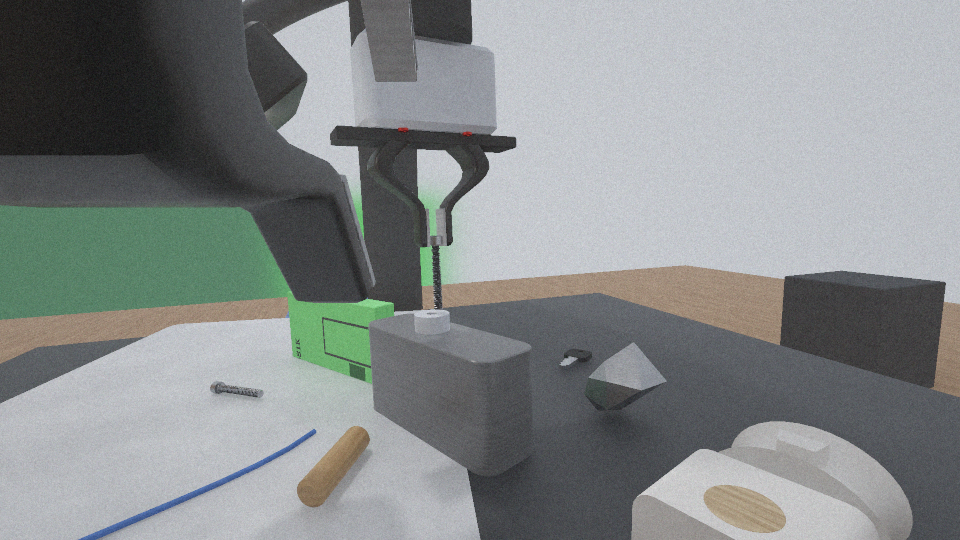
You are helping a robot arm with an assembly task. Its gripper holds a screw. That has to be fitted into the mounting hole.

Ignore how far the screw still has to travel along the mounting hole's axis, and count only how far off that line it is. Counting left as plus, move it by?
3.7 mm
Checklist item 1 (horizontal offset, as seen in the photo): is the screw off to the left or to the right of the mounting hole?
Right
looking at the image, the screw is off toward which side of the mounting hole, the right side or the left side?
the right side
